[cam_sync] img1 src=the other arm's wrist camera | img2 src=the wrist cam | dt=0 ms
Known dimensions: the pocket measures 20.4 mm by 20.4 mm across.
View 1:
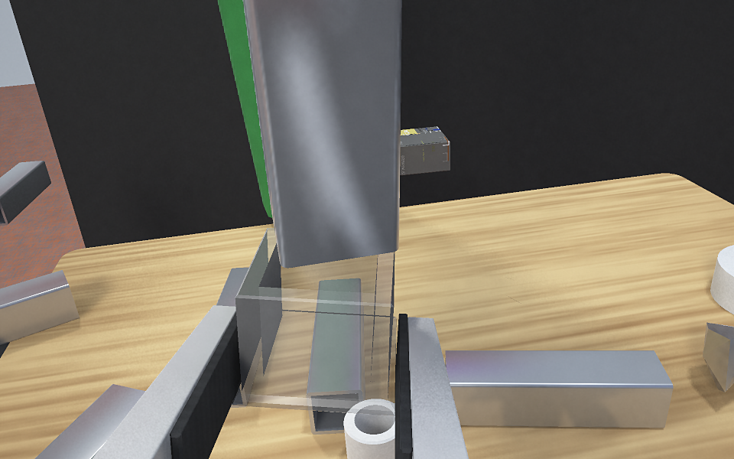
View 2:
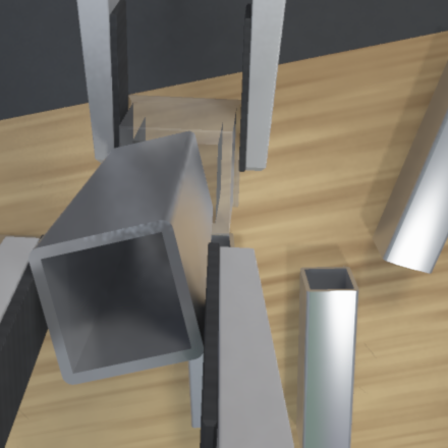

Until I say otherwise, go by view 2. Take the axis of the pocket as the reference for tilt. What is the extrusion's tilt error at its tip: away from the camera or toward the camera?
The tip is off by 10° away from the camera.

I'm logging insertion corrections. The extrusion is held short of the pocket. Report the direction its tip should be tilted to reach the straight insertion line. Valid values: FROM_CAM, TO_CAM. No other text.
TO_CAM

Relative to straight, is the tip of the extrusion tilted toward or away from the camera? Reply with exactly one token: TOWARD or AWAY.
AWAY

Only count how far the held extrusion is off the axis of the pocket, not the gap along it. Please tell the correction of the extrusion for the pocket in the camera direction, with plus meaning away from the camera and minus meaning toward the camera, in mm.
+3.2 mm

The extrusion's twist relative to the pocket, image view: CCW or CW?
CCW

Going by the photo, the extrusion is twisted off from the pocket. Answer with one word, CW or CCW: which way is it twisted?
CCW

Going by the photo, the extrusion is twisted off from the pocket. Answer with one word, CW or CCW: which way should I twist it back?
CW

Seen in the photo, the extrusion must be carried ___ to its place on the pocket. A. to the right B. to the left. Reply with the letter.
A

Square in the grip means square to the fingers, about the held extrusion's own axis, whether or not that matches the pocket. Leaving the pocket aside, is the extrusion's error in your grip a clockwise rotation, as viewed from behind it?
No

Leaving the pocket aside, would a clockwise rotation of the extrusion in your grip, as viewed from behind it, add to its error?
No

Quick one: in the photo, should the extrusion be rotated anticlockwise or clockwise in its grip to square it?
It should be rotated clockwise in its grip.
